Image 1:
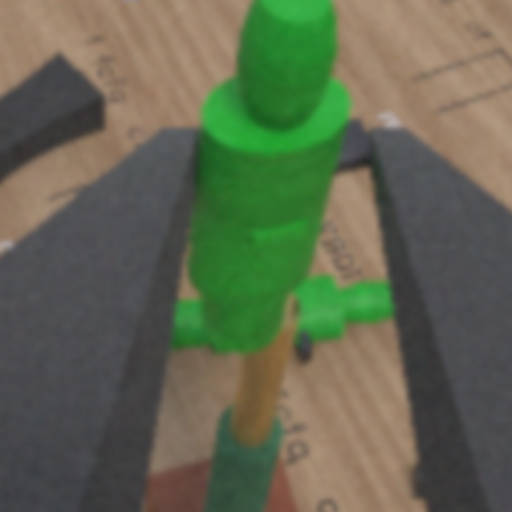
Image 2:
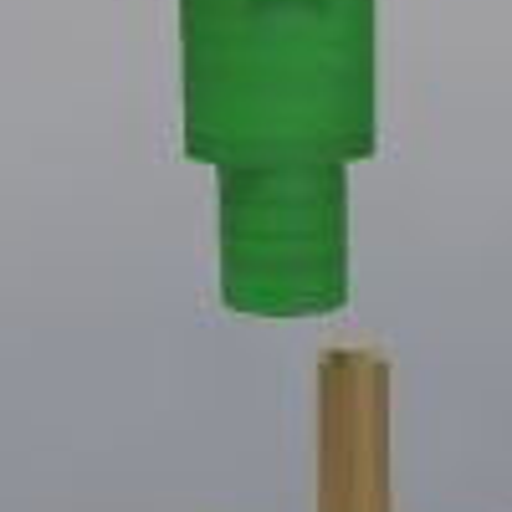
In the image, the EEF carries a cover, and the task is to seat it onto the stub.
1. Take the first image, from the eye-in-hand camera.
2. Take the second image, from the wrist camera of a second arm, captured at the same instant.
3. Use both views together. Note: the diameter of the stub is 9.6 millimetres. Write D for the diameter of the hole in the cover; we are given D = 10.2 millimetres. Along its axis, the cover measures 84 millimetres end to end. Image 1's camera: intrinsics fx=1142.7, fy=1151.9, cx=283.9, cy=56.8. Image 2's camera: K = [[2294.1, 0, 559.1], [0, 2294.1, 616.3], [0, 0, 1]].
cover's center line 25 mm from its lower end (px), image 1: (254,241)
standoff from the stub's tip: 7 mm
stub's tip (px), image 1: (276,303)
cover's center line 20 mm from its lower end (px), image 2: (281,136)
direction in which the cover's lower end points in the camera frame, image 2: [-0.02, 0.92, 0.38]
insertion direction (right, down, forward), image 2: [-0.02, 0.93, 0.38]
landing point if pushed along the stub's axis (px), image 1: (238,334)
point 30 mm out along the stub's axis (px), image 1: (294,215)
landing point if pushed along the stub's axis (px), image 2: (286,357)
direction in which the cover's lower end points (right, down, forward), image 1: [-0.11, 0.67, 0.74]
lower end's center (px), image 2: (284,301)
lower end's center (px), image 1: (241,315)
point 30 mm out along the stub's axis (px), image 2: (348,103)
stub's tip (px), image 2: (351,343)
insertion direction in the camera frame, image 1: [-0.11, 0.67, 0.73]
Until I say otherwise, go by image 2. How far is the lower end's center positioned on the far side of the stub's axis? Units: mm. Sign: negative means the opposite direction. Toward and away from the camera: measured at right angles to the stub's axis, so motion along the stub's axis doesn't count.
-6
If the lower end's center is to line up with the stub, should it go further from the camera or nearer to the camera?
further
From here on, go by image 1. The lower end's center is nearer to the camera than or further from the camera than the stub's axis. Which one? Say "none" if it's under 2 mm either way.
nearer
